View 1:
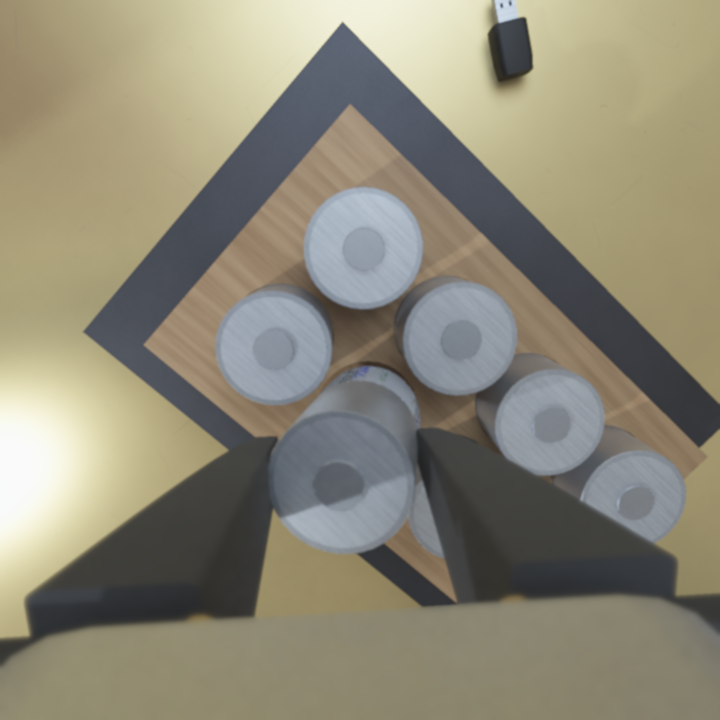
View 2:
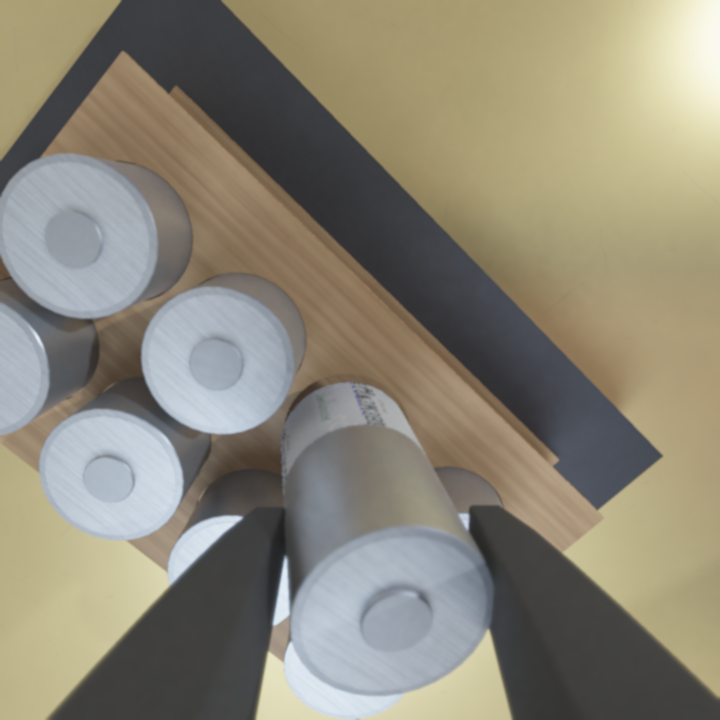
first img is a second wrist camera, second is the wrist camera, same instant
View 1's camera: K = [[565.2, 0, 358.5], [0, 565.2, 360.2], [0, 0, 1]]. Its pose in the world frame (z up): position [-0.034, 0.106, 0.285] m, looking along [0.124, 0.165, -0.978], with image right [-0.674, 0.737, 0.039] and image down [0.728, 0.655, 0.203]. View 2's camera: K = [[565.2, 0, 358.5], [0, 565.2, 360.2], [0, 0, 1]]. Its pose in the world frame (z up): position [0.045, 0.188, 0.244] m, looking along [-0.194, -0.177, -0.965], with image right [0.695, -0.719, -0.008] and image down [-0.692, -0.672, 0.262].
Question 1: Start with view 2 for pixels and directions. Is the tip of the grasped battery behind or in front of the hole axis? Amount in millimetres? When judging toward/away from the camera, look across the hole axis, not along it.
0 mm

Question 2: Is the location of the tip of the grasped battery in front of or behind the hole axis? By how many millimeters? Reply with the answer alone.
0 mm

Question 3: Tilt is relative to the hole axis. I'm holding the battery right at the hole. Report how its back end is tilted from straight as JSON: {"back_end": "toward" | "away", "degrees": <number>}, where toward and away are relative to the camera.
{"back_end": "away", "degrees": 3}

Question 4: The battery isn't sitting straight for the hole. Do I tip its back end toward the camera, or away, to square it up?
Toward

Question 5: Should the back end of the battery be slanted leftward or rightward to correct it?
It should be slanted leftward.
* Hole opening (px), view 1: (367, 410)
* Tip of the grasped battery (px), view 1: (368, 416)
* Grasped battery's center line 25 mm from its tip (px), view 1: (359, 437)
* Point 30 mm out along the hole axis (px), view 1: (372, 441)
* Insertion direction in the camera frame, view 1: [-0.04, -0.20, 0.98]
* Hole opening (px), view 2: (346, 434)
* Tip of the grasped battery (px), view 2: (345, 441)
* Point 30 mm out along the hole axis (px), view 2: (342, 488)
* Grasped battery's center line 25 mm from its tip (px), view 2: (360, 494)
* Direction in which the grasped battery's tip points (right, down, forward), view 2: [-0.15, -0.32, 0.94]
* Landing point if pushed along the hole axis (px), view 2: (345, 433)
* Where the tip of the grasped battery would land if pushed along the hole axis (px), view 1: (367, 411)

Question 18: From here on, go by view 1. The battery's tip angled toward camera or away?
away

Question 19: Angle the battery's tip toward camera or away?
toward

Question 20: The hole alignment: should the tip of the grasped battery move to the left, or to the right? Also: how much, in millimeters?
0 mm
